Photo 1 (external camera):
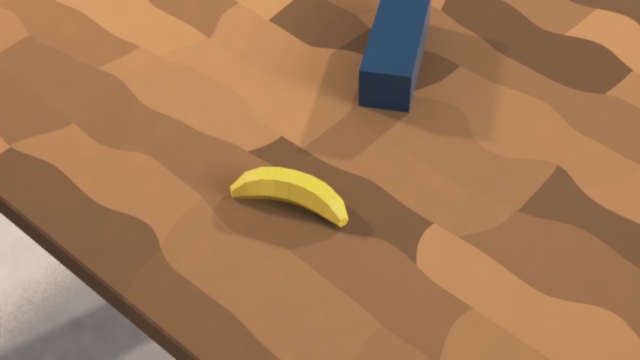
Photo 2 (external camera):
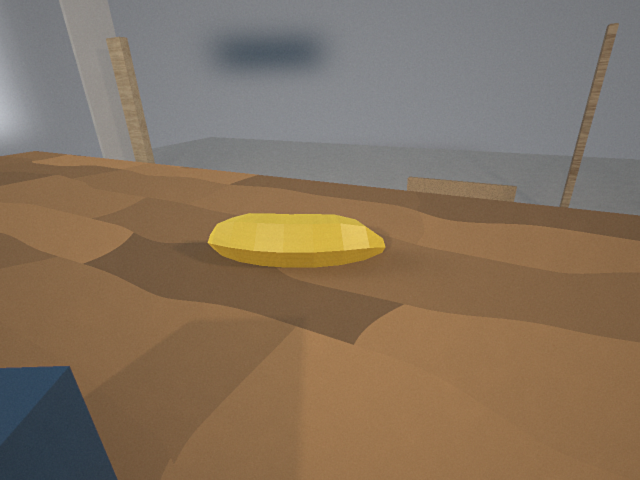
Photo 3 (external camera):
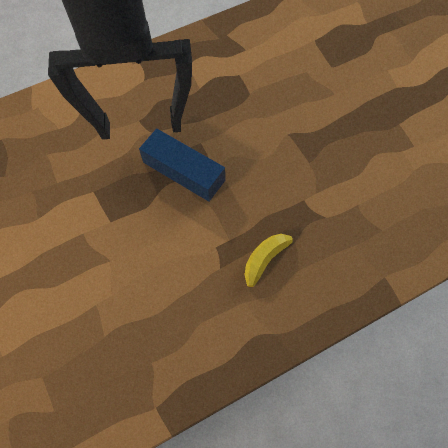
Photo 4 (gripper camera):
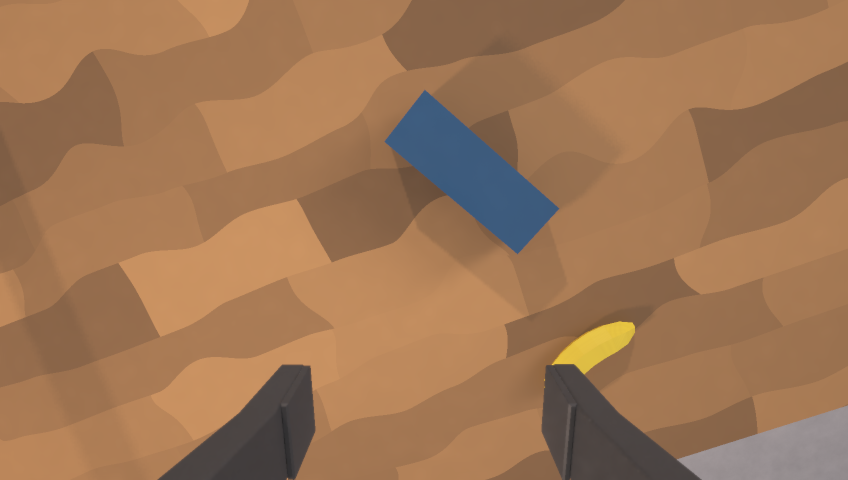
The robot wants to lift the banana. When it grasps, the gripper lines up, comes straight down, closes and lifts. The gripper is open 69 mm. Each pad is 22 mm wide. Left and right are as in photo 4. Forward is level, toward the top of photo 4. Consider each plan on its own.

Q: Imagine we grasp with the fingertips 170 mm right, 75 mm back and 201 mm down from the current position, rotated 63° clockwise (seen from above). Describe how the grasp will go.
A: It's held firmly, and lifts cleanly.

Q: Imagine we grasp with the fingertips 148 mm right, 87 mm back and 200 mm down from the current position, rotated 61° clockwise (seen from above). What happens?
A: It's held firmly, and lifts cleanly.

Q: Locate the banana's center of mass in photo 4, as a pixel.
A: (584, 355)
